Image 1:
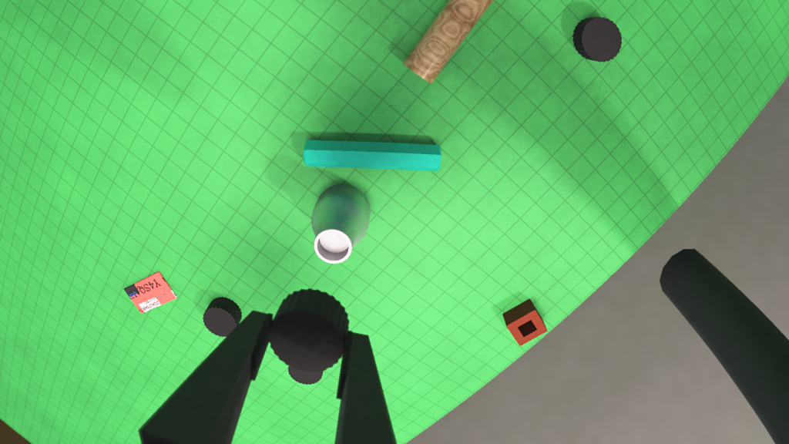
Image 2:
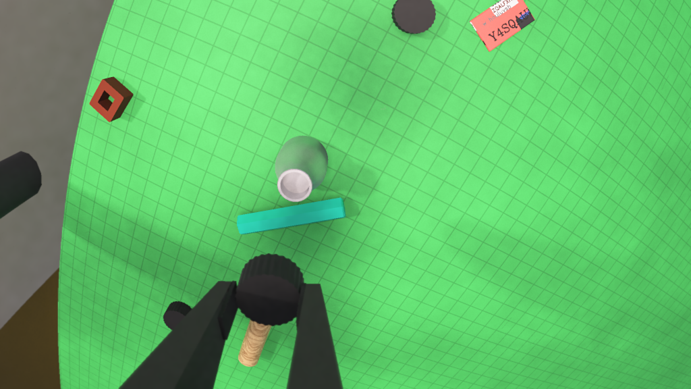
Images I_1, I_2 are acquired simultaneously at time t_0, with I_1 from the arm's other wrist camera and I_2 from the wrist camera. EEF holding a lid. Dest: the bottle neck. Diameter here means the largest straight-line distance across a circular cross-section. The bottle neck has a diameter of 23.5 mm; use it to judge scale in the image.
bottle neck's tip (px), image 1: (332, 246)
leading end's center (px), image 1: (313, 320)
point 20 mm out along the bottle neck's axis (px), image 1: (328, 263)
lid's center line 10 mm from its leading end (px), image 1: (308, 333)
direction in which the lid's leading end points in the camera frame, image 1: [0.04, -0.36, 0.93]
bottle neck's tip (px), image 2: (294, 185)
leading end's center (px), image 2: (272, 279)
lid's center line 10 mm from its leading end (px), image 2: (270, 293)
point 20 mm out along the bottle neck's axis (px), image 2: (290, 197)
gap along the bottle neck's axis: 0.0891 m
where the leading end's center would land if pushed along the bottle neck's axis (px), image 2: (294, 203)
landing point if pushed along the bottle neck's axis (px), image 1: (337, 229)

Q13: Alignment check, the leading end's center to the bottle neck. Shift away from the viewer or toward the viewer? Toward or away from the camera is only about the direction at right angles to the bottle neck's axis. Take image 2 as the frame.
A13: toward

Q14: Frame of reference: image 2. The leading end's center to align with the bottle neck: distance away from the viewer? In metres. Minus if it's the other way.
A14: -0.0119

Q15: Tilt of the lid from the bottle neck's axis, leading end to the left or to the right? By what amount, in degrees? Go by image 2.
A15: 3 deg left
